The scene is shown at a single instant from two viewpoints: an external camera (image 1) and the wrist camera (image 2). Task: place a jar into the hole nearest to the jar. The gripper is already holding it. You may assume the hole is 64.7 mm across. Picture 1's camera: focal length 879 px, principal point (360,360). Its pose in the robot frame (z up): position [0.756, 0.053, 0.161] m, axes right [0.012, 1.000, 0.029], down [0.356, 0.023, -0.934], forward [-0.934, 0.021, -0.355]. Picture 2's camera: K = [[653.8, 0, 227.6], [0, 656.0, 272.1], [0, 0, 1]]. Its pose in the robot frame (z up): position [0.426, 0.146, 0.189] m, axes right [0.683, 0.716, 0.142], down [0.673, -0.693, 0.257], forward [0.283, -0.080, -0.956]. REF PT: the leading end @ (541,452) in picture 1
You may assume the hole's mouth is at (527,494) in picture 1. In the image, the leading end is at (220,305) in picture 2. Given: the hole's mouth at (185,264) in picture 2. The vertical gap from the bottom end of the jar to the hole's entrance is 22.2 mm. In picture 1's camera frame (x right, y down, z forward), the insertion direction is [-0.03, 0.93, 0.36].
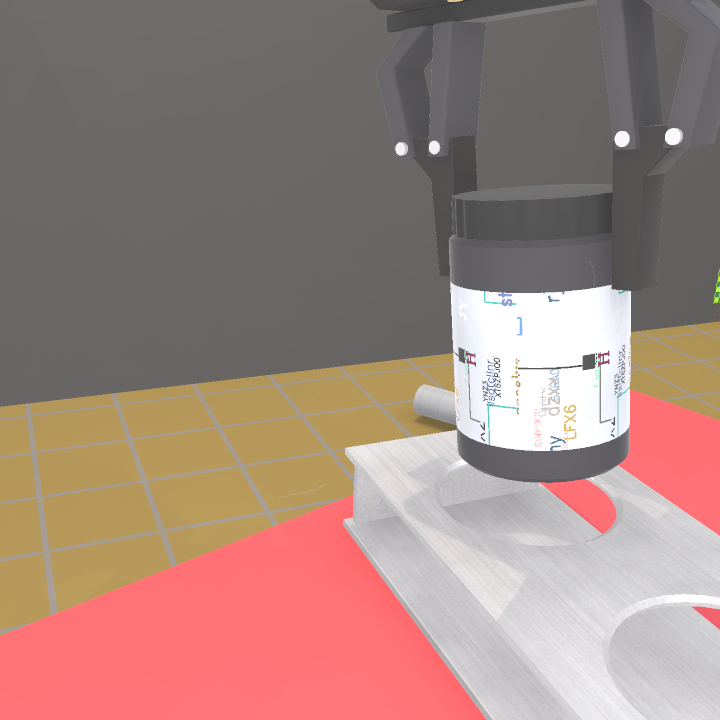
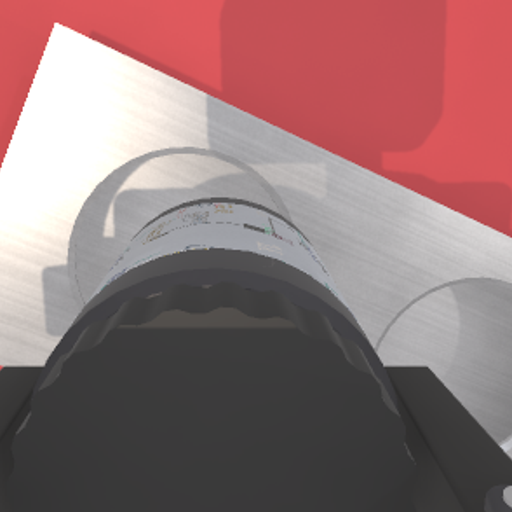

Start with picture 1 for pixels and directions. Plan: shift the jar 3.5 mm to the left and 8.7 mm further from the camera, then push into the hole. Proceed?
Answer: No. Tilt the jar's back end 6.8° to the right and 4.6° nearer to the camera, pivoting on its leading end. Then make that move, and guide it straight in.
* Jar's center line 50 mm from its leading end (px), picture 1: (539,312)
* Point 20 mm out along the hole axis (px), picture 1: (532,445)
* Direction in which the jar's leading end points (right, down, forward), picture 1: [0.07, 0.96, 0.26]
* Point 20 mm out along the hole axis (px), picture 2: (191,283)
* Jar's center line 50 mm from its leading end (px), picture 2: (217,382)
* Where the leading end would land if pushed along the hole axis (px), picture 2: (210,282)
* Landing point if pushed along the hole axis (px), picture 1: (535,507)
